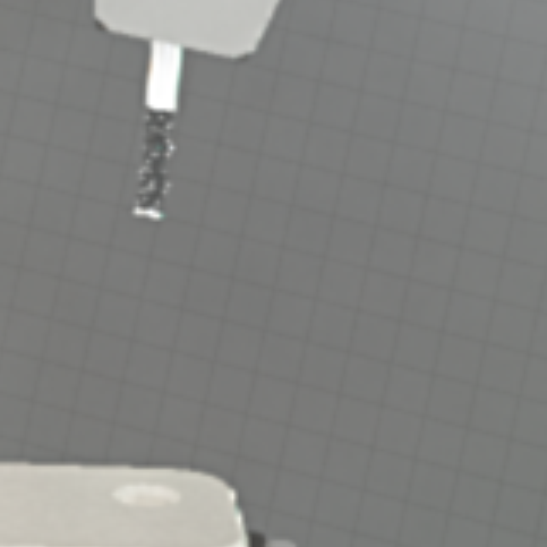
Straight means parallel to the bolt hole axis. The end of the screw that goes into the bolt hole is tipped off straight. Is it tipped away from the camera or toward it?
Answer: toward
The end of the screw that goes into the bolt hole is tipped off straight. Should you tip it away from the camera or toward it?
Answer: away
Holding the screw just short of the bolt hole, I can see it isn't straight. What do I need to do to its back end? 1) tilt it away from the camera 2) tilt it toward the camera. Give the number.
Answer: 2
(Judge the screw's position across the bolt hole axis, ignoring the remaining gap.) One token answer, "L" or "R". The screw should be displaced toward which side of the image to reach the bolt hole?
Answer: R
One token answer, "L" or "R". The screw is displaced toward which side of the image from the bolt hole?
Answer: L
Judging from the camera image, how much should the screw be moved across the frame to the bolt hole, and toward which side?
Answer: 1 mm toward the right
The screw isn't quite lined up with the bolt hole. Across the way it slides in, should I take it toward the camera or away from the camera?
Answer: toward
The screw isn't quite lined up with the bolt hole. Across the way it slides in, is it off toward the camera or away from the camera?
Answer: away
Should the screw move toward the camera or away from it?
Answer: toward
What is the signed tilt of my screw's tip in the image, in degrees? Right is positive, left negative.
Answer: -4°
